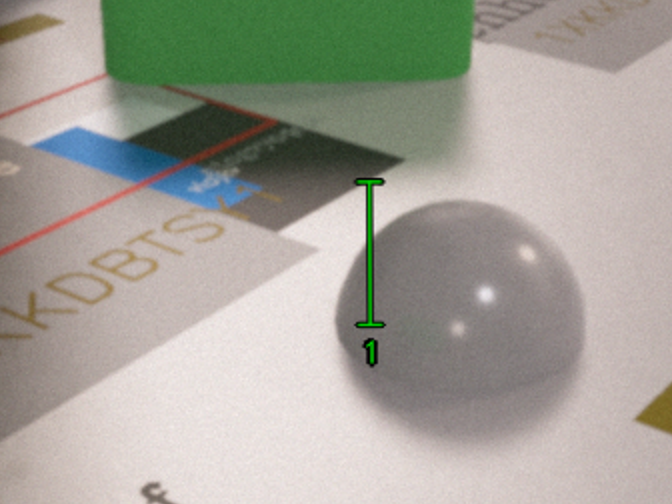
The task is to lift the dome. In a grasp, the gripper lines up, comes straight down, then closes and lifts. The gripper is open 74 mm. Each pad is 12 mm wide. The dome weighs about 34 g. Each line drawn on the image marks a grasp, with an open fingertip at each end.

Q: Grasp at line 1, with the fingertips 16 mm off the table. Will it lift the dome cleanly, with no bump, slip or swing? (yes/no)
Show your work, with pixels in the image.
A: Open fingertips: (369, 181) and (370, 324)
Way in: clear.
The fingers overlap it by 9 mm from their tips.
They only catch its edge, so the first finger pushes it aside.
Answer: no
